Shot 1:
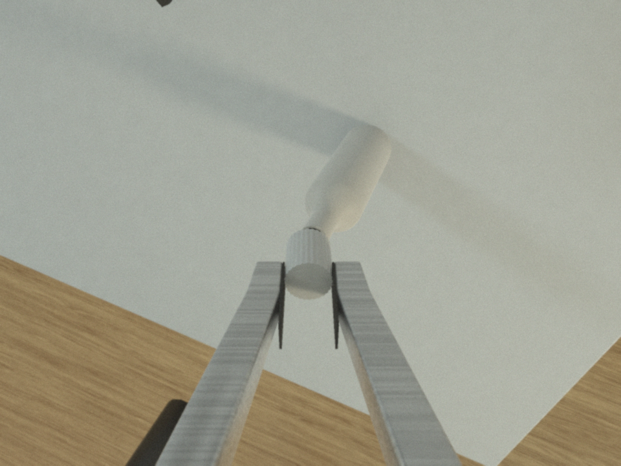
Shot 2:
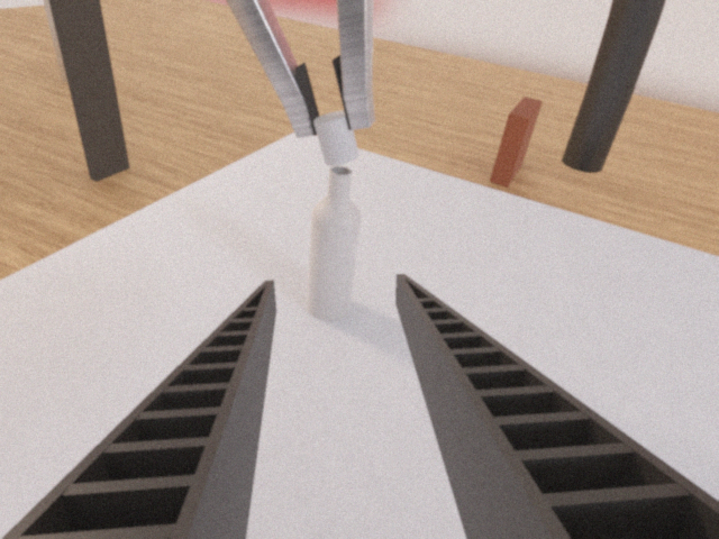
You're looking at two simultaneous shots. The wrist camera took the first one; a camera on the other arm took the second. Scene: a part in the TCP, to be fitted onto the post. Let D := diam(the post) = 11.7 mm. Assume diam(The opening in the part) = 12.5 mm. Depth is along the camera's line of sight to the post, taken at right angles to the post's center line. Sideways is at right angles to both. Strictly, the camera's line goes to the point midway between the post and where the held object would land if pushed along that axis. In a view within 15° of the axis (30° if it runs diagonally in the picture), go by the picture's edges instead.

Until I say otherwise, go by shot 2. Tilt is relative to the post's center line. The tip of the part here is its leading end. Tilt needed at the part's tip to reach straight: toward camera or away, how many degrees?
Away, 5°
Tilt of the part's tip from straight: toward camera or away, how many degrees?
Toward, 5°
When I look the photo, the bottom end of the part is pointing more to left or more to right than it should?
right
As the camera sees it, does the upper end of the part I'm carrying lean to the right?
No
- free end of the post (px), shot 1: (313, 237)
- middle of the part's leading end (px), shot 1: (308, 246)
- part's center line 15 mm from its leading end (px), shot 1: (308, 271)
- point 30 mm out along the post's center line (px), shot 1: (285, 284)
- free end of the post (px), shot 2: (340, 170)
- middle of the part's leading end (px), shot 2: (341, 158)
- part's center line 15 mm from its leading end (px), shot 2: (334, 129)
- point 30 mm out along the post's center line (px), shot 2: (346, 111)
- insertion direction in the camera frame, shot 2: [-0.11, 0.80, 0.58]
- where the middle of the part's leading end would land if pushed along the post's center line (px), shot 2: (340, 170)
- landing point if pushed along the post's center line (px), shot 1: (313, 237)
